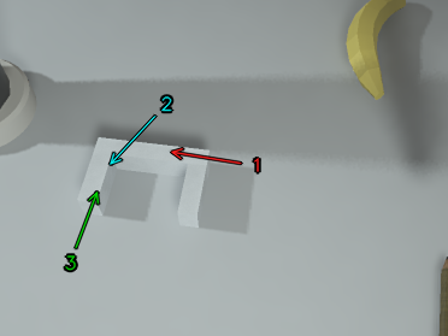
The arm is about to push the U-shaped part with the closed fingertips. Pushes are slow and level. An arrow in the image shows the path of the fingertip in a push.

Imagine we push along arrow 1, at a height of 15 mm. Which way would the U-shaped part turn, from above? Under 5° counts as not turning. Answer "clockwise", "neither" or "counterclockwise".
counterclockwise
